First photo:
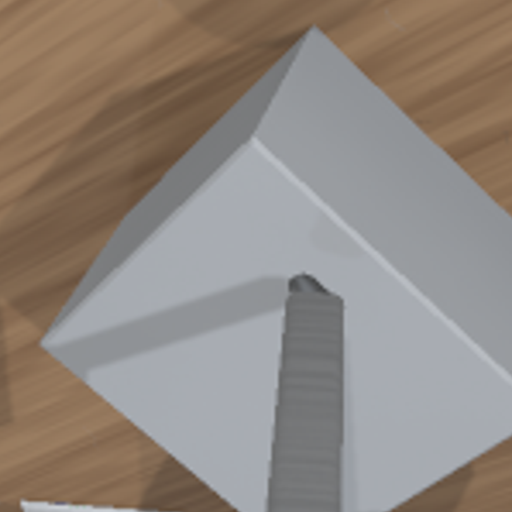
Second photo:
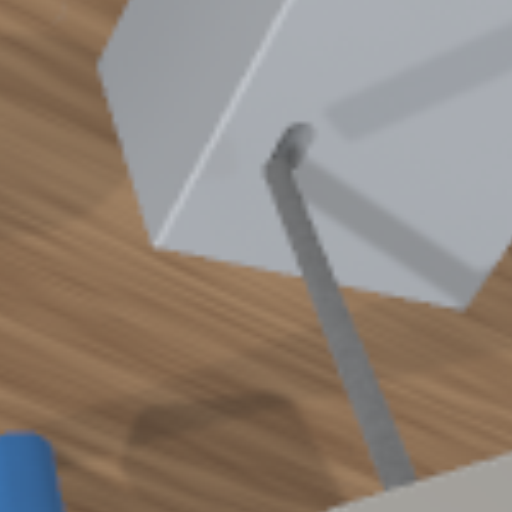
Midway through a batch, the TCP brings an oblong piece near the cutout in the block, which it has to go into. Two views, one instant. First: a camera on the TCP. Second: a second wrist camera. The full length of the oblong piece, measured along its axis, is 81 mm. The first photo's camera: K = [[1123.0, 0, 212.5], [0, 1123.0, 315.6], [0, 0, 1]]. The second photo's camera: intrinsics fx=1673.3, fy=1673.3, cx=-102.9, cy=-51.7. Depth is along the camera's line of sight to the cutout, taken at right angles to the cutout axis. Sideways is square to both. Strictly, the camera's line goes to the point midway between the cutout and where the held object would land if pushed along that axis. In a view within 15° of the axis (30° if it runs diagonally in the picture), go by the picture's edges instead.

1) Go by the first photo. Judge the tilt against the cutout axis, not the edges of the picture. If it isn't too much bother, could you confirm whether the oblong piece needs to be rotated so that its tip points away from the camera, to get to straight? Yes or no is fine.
No
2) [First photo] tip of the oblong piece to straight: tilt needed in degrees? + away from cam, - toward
-3°
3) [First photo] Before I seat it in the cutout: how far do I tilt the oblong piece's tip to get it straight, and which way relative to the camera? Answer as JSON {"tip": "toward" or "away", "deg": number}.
{"tip": "toward", "deg": 3}
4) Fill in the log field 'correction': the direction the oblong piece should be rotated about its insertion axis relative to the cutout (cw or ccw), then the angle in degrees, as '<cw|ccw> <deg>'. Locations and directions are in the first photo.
cw 41
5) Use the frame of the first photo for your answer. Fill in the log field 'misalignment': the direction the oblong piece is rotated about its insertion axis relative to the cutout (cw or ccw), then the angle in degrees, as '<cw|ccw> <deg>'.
ccw 41
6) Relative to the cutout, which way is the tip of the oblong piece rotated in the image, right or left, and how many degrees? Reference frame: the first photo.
Left, 8 degrees
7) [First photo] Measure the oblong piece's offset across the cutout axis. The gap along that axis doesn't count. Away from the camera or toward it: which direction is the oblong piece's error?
Toward the camera.
